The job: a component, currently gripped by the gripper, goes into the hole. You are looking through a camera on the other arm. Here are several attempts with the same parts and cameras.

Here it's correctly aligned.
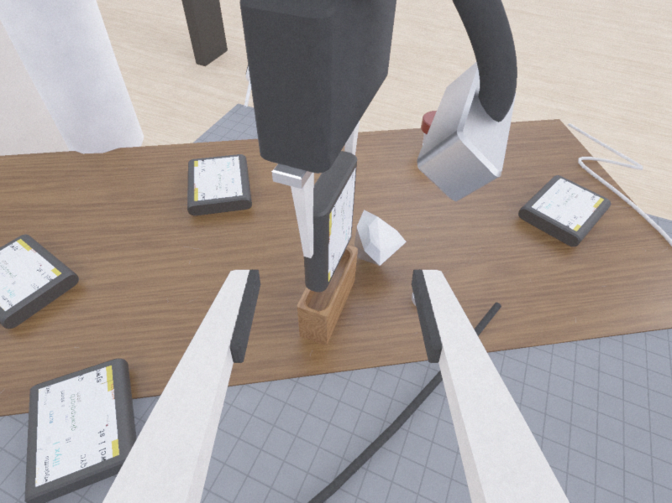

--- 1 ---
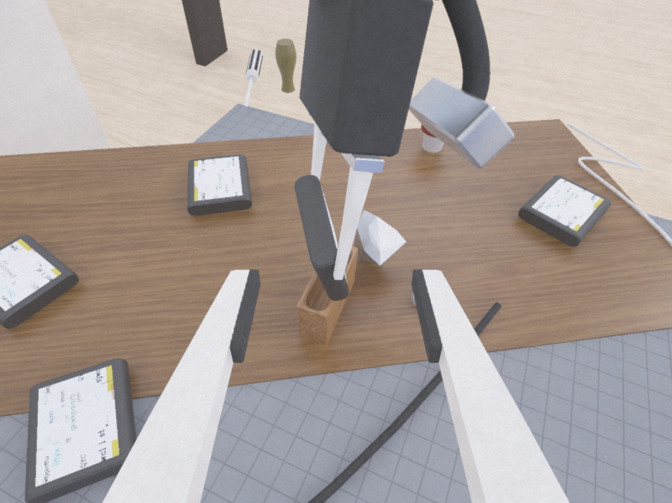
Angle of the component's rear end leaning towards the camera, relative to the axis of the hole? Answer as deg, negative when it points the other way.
19

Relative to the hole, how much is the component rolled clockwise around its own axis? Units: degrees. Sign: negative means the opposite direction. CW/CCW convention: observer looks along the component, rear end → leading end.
-32

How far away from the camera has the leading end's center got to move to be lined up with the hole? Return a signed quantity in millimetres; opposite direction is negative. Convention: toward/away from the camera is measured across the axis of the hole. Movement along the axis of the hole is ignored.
-4

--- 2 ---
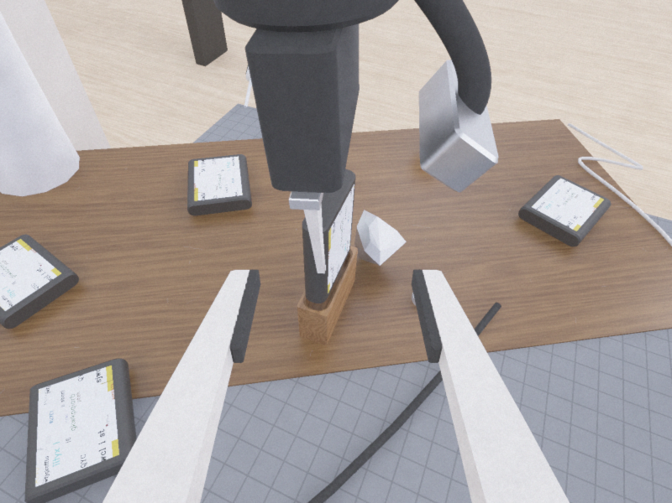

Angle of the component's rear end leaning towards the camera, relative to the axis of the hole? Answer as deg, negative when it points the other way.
0

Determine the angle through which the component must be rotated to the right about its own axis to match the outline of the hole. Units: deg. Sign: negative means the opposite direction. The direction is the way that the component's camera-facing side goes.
0

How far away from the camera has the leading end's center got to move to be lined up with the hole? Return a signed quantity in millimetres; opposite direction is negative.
0

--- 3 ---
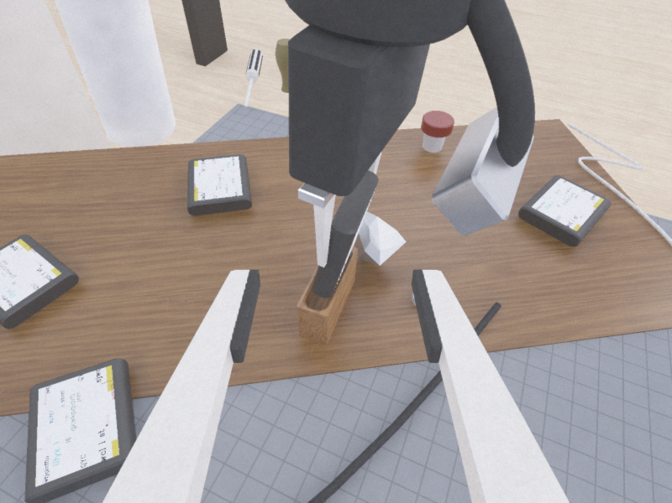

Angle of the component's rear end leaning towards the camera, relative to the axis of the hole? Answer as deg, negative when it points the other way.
2

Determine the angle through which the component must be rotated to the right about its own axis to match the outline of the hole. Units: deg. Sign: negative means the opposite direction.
-2

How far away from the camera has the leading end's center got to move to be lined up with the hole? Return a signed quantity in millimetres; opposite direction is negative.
-6

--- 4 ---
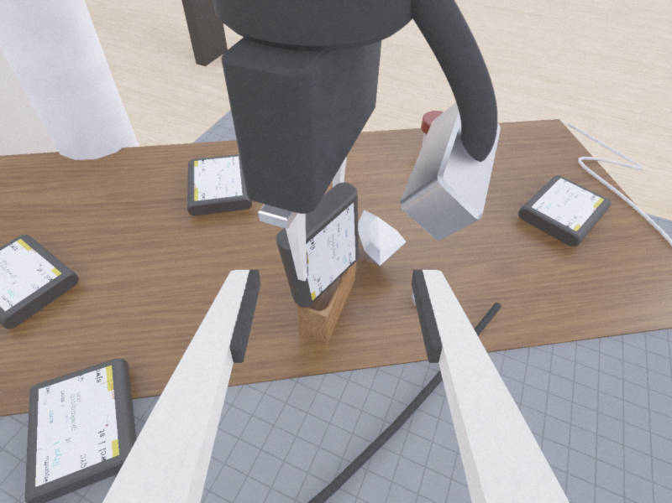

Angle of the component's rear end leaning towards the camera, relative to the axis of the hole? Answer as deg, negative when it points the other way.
6

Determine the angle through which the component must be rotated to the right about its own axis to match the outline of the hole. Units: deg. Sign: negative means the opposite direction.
22

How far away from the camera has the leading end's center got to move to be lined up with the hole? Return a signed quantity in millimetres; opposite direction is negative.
5

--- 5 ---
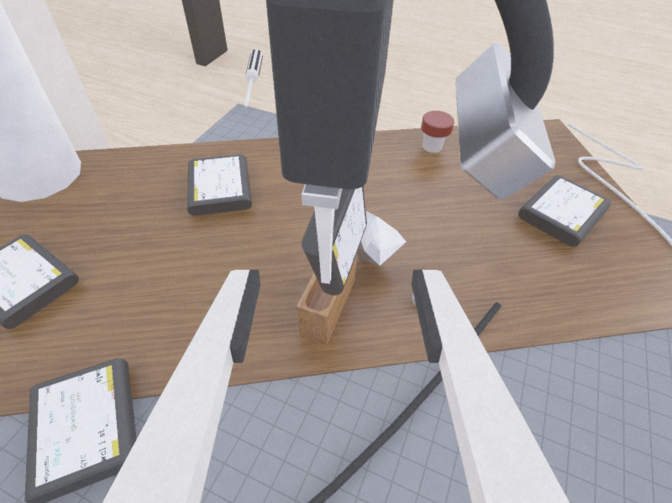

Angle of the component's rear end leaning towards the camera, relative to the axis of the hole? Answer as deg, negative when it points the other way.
19

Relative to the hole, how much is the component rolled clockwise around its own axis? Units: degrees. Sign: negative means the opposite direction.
0

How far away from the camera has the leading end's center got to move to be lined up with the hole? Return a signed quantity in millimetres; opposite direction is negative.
4

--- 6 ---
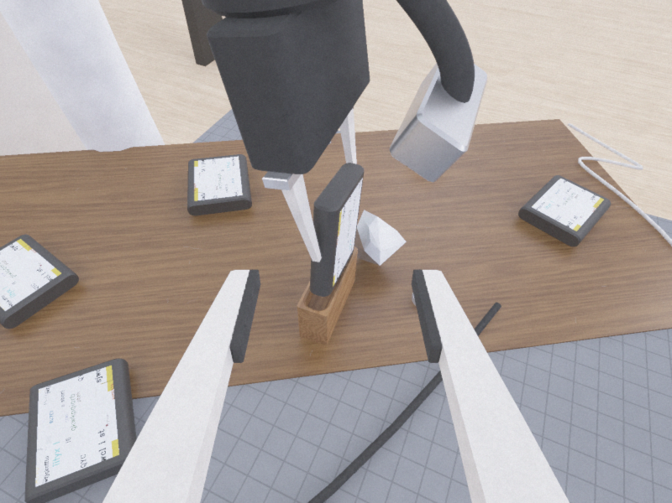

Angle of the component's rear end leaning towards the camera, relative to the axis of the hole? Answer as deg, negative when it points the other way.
-9

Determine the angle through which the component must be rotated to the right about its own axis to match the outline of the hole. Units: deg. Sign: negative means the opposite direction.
0

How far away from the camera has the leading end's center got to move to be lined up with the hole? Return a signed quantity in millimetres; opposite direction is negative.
-1

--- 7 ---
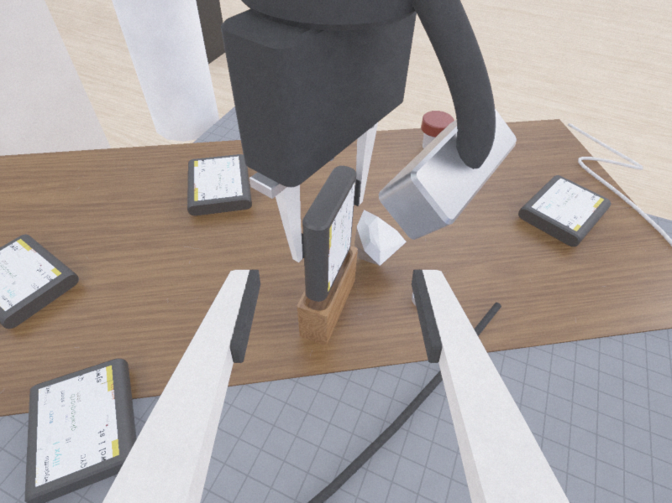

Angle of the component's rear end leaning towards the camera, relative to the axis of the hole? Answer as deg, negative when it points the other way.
0

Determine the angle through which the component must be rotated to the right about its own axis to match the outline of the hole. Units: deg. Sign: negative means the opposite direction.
0

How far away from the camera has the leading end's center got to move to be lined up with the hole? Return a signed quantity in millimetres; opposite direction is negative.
0
